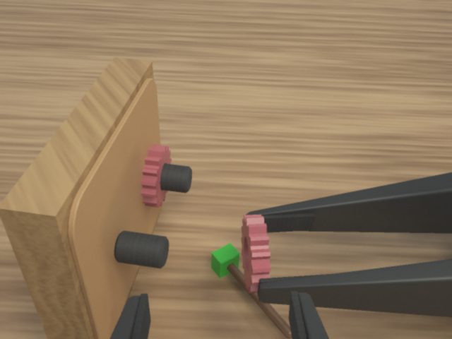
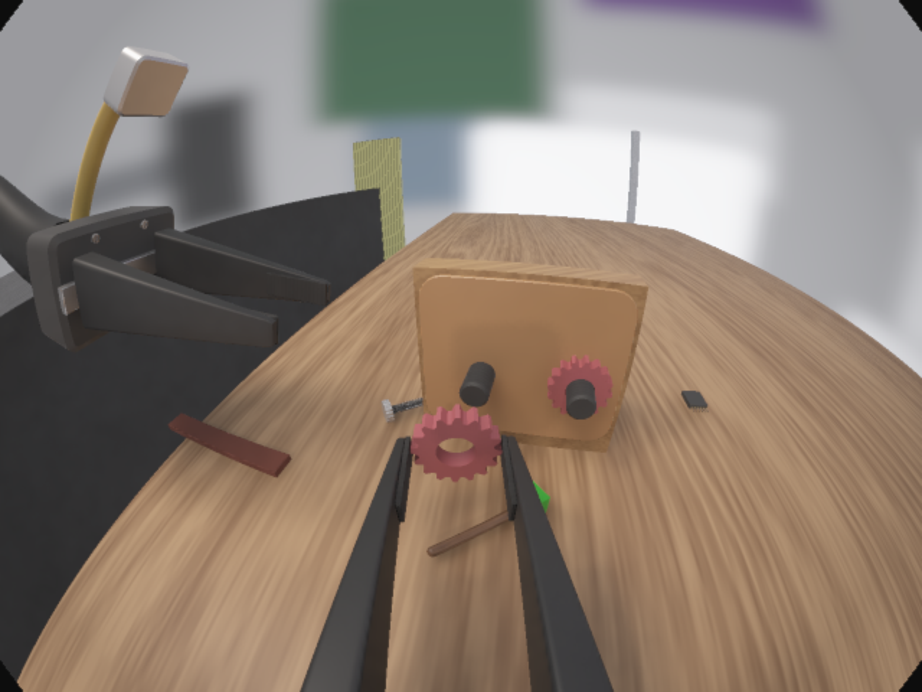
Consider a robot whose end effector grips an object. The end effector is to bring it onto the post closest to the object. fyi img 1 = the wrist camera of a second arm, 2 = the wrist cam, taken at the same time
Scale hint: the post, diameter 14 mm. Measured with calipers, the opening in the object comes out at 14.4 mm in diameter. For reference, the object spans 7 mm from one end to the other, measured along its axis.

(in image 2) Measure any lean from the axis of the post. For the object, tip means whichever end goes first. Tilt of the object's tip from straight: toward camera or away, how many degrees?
Away, 4°
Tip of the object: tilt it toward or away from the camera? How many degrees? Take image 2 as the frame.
Toward, 4°
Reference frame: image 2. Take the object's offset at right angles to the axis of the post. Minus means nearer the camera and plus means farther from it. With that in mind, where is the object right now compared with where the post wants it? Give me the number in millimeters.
-5 mm
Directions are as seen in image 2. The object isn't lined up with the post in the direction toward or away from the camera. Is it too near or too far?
Too near
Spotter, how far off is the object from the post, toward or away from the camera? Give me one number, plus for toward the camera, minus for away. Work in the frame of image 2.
+5 mm
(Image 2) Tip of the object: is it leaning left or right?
Left.
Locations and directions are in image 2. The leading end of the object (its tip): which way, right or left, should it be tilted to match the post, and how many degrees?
Right, 14°
